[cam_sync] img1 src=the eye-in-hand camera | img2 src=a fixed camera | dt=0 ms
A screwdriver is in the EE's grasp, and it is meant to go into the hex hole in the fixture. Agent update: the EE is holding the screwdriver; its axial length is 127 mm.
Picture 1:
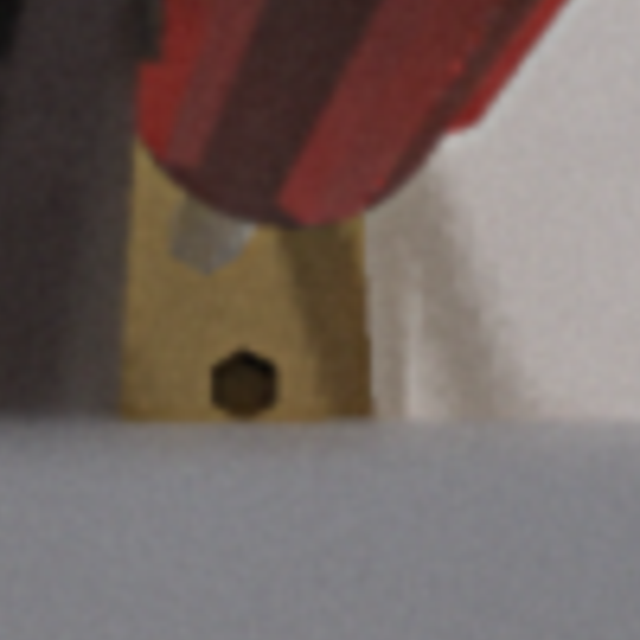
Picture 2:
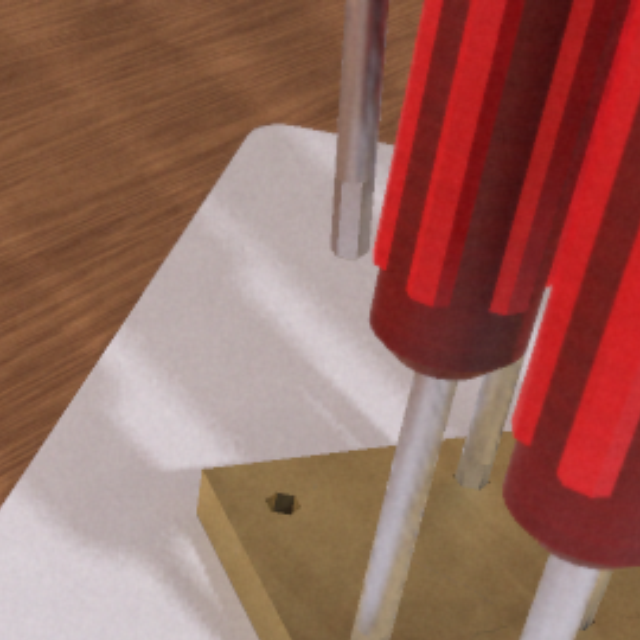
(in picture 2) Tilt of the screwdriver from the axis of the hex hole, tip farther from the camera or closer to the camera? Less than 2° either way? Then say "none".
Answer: none
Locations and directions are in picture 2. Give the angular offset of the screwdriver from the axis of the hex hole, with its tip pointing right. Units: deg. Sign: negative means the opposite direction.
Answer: 6
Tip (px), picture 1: (204, 237)
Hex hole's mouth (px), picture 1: (244, 384)
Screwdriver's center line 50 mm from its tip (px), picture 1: (283, 65)
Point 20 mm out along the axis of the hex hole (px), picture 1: (244, 323)
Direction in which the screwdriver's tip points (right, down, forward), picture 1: [-0.08, 0.38, 0.92]
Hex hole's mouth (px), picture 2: (283, 503)
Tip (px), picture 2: (349, 252)
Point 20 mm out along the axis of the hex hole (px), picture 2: (304, 385)
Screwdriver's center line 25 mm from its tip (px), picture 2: (364, 46)
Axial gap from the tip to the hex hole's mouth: 3.99 cm
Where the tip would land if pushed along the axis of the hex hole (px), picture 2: (301, 506)
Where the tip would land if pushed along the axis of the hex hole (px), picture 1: (211, 369)
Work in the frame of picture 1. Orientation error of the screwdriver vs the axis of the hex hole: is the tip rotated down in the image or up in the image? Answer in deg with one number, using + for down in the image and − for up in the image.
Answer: -4
